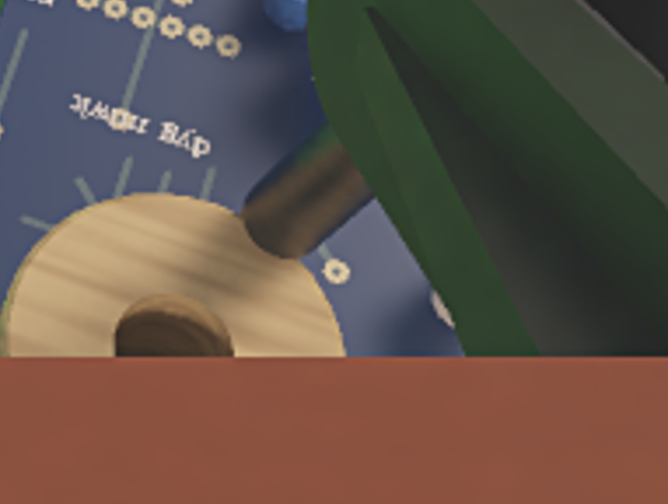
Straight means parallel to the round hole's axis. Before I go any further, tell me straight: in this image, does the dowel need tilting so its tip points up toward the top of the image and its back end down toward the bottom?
No
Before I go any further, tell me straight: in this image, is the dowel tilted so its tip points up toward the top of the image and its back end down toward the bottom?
Yes
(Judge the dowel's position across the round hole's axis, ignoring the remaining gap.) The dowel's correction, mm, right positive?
-6.8 mm
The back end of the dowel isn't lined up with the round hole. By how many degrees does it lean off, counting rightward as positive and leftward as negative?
+6°
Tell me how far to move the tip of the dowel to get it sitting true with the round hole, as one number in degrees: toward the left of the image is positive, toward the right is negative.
-6°
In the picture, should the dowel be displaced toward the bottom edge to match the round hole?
Yes
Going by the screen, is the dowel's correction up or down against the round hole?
The correction is down on the screen.
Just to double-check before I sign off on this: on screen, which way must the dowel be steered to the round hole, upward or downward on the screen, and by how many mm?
Downward, 7.1 mm
